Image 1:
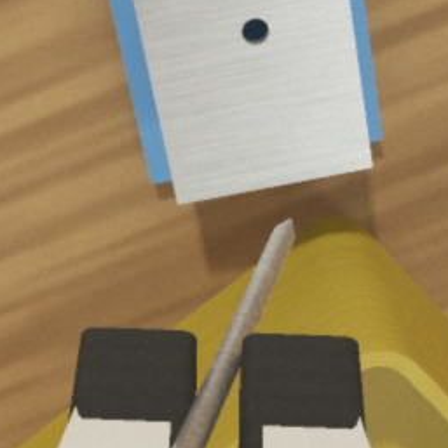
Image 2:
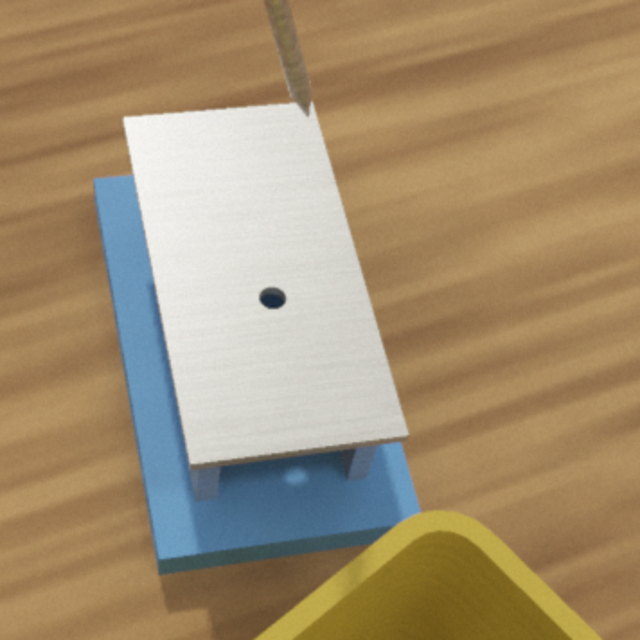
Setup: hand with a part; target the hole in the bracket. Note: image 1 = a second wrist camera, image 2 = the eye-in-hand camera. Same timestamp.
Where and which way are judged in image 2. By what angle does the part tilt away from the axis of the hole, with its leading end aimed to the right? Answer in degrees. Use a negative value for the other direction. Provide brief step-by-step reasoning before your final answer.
Leading end at (307, 116)
10 mm back along its center line: (288, 45)
If it were straight, that would be at (319, 45)
The difference has a component of 30.6 px to the left
At about 9.96 px/mm, that's 30.6 / 9.96 = 3.1 mm
Its rear end leans asin(3.1 / 10) = 18° that way, so its leading end points to the right
Final answer: 18

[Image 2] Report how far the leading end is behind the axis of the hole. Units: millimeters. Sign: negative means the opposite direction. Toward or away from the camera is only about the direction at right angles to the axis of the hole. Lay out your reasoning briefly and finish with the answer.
Image 2: leading end at (307, 116), hole at (272, 298)
Image 1: leading end at (290, 220), hole at (255, 31)
Let g be the gap along the axis, d the offset away from image 2's camera, and s the offset to the right in image 2
s ≈ 0.8 mm
In image 2 it looks 19.7 mm out along the axis: 0.59 g + 0.8 d = 19.7
In image 1 it looks 20.9 mm out along the axis: 0.34 g - 0.85 d + 0.41 s = 20.9
Solving: g = 42.9 mm, d = -7.0 mm
Final answer: -7.0
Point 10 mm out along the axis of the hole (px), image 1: (262, 56)
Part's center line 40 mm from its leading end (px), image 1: (198, 426)
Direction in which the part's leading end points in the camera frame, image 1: [0.26, -0.39, 0.88]
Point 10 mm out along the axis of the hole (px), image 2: (279, 253)
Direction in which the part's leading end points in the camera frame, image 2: [0.23, 0.51, 0.83]
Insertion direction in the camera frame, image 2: [-0.09, 0.50, 0.86]
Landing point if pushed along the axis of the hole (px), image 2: (271, 341)
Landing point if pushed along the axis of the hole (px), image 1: (252, 80)
